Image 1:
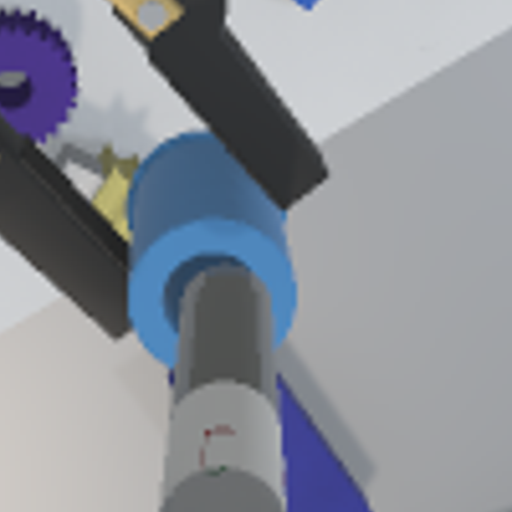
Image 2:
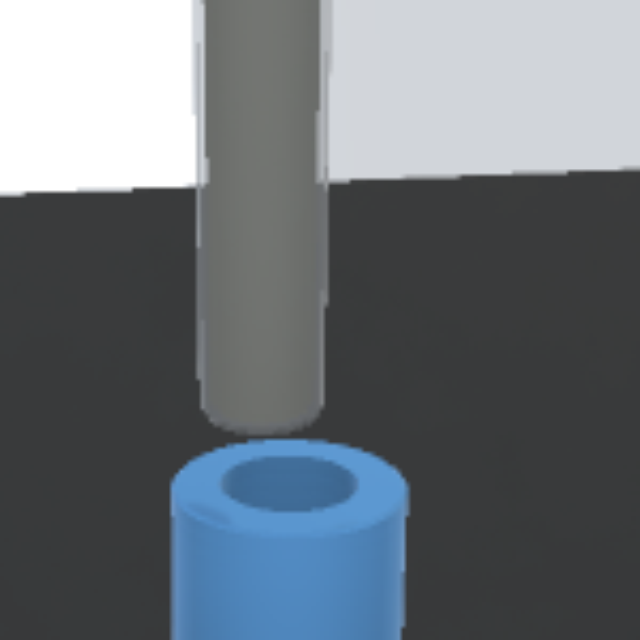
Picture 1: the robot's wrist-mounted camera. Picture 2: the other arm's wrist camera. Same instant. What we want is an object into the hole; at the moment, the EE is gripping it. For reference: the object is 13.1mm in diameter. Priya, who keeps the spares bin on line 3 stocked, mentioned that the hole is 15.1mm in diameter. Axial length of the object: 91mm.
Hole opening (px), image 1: [212, 299]
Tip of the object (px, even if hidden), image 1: [226, 305]
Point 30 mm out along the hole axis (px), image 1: [217, 386]
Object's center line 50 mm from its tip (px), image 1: [224, 452]
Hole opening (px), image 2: [289, 482]
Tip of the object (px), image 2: [261, 410]
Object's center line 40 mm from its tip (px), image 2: [262, 29]
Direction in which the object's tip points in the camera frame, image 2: [-0.01, 0.94, 0.33]
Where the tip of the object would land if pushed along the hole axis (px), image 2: [261, 485]
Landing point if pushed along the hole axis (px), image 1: [225, 284]
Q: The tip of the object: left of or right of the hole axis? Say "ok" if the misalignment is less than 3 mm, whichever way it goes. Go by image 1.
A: ok
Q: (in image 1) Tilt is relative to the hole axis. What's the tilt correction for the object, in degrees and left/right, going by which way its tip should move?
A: 2° left
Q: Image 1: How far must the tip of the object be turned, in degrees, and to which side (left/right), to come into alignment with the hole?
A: 2 degrees, left
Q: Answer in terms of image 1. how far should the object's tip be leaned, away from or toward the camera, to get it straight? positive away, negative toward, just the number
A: -3°
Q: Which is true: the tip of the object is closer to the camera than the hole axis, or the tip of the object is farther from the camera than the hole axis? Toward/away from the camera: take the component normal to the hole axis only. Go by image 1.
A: Closer
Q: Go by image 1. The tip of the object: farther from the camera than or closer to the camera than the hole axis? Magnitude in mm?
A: Closer, 2 mm
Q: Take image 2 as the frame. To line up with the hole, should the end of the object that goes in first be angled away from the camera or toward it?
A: toward
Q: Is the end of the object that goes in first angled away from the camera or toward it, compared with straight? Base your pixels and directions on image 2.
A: away
